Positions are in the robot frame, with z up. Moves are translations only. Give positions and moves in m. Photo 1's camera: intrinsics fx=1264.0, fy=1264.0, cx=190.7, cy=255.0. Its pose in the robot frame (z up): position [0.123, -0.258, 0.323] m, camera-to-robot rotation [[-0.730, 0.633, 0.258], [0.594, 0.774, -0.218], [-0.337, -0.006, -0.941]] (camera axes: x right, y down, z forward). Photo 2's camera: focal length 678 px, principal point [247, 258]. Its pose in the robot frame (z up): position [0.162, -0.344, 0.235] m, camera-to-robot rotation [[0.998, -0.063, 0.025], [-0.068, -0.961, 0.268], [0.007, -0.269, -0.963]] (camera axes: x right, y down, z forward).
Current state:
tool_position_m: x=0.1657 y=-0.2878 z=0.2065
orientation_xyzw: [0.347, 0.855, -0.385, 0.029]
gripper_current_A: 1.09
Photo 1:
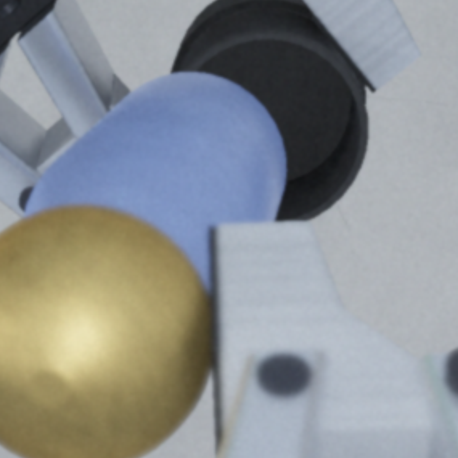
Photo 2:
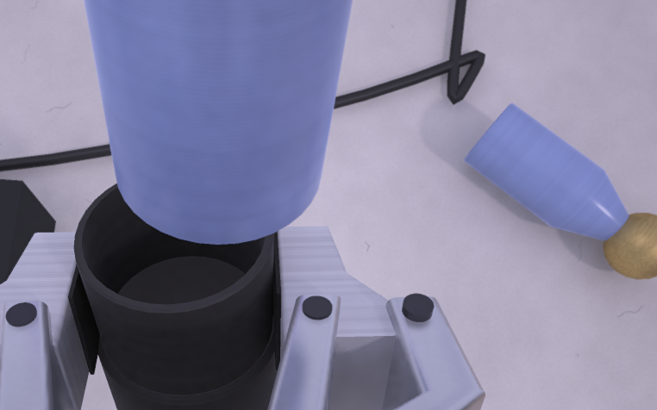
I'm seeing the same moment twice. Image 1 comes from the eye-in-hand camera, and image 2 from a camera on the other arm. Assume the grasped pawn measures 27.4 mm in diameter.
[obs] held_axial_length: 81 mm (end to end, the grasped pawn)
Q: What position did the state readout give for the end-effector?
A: x=0.1657 y=-0.2878 z=0.2065

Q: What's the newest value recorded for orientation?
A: [0.347, 0.855, -0.385, 0.029]

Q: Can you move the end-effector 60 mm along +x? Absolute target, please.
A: x=0.2257 y=-0.2878 z=0.2065
